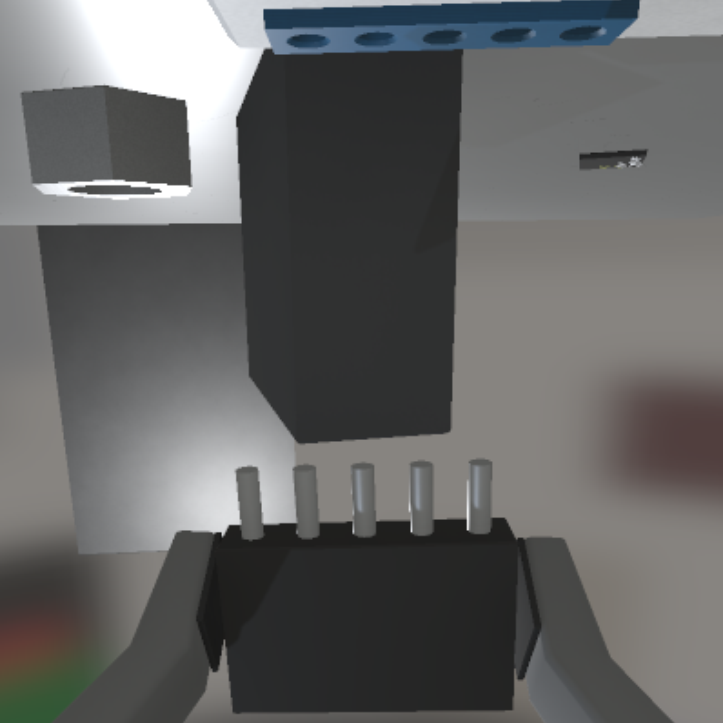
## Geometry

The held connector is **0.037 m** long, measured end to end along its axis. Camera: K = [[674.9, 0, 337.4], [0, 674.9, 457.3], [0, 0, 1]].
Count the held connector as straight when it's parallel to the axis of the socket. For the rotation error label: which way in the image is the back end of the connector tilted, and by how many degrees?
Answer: Right, 2°

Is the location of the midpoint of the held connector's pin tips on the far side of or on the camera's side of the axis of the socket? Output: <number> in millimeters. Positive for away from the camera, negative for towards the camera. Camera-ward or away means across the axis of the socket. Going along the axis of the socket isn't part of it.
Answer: -1.6

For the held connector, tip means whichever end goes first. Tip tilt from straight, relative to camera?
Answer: 2° toward the camera.

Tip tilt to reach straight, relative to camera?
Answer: 2° away from the camera.

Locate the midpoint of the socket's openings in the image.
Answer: [444, 37]

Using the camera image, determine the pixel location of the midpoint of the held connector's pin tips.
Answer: [362, 466]

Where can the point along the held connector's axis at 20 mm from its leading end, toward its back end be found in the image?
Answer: [367, 596]

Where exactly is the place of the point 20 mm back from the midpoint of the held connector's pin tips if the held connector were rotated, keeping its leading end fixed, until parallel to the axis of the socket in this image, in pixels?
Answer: [363, 598]

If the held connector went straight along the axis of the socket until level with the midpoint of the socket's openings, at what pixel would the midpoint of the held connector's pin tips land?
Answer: [360, 36]
